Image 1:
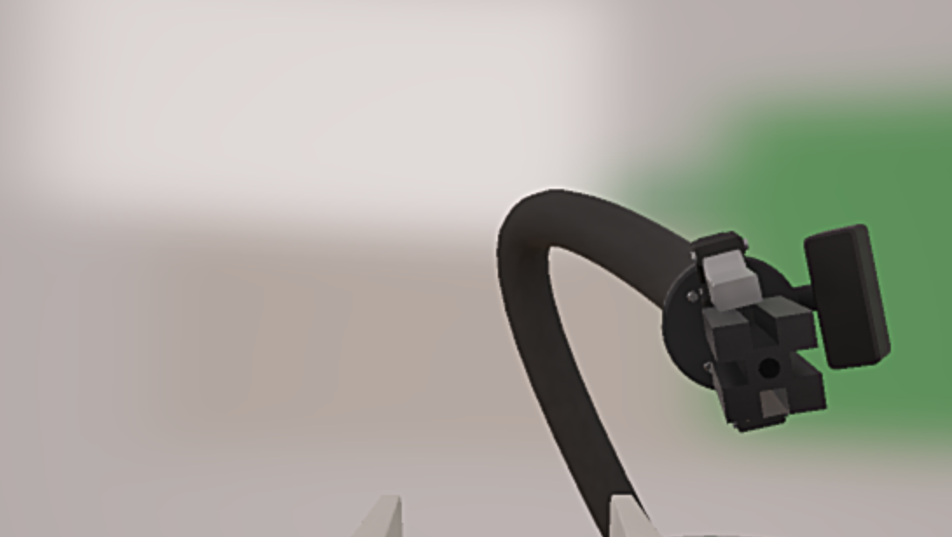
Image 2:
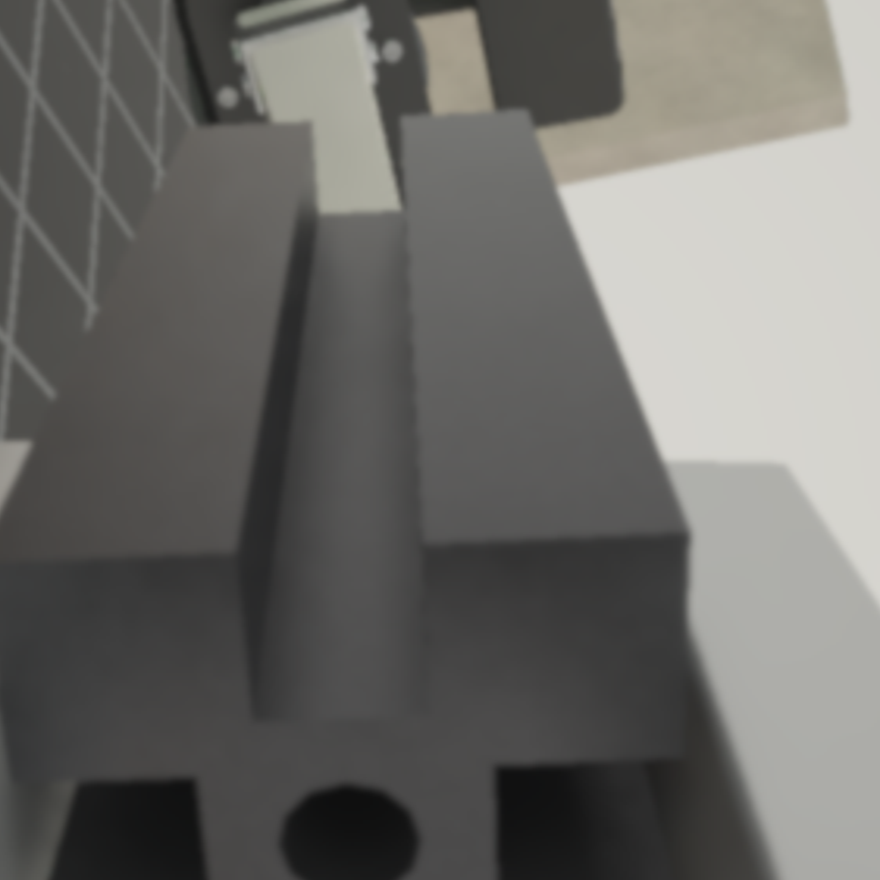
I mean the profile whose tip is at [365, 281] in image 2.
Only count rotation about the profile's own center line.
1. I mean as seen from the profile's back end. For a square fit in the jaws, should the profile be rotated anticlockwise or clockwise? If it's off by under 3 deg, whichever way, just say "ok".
clockwise

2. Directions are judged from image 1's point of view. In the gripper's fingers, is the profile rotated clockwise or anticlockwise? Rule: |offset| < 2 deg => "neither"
clockwise
